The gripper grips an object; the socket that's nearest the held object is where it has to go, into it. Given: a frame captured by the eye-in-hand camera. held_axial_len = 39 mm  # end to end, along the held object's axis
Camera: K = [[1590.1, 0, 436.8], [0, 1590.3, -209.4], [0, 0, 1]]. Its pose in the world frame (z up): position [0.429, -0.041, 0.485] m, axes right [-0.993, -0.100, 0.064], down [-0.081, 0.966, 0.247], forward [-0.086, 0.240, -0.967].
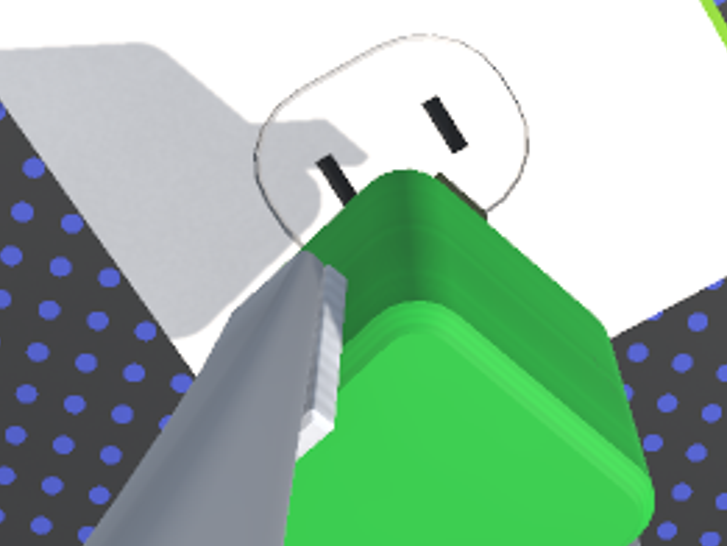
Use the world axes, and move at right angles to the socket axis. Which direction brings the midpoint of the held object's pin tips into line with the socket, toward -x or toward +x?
+x

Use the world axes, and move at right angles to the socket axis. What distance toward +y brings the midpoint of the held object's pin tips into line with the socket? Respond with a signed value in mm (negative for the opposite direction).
-2.4

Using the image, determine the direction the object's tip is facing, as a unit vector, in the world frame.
[0.00, 0.00, -1.00]

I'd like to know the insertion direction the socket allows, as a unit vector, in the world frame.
[0.00, 0.00, -1.00]

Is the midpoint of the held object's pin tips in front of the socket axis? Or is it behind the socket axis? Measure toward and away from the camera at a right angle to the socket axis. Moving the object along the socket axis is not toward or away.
Behind

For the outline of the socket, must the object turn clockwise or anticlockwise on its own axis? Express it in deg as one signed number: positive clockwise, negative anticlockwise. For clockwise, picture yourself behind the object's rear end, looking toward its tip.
16

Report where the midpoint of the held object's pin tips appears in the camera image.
x=411, y=238

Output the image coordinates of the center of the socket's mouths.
x=392, y=154

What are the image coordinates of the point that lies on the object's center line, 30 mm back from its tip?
x=429, y=436

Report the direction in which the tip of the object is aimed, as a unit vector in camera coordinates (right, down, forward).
[-0.06, -0.25, 0.97]

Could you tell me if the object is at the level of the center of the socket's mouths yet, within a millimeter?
No

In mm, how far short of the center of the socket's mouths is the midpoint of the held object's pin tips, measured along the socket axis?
12.5 mm

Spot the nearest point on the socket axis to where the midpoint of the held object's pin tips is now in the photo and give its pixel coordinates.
x=396, y=214

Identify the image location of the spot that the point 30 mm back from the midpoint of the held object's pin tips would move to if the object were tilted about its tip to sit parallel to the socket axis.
x=429, y=436

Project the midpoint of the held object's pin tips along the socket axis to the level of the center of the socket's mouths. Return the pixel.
x=405, y=176
